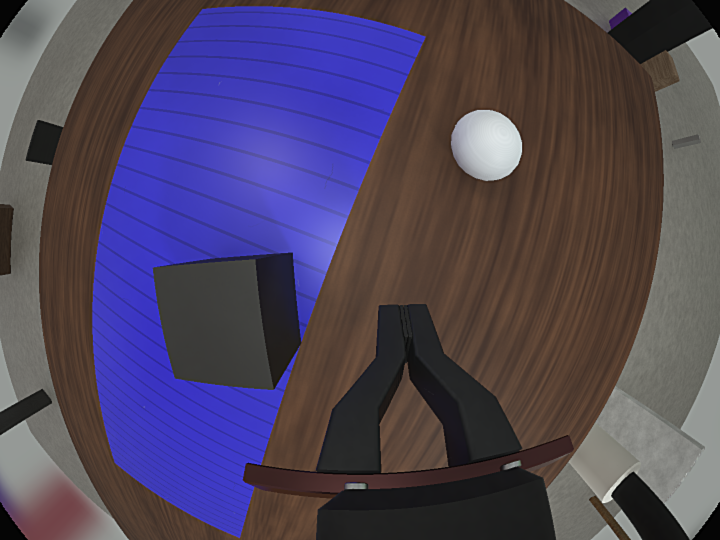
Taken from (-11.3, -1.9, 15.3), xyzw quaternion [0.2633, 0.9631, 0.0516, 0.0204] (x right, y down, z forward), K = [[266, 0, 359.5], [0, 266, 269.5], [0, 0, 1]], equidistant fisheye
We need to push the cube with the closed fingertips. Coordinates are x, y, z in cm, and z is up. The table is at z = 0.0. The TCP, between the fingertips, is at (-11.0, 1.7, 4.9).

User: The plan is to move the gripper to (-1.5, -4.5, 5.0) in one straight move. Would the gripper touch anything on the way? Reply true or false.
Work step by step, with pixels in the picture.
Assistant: Path of the gripper's tip: (401, 319) to (166, 301)
Height above the table: 4.9 cm to 5.0 cm
After 4.6 cm, a finger hits the cube at (264, 347).
Answer: true

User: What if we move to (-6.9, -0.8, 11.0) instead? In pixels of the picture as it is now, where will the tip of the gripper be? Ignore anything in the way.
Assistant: (211, 392)

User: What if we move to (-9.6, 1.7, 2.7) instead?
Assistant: (370, 320)
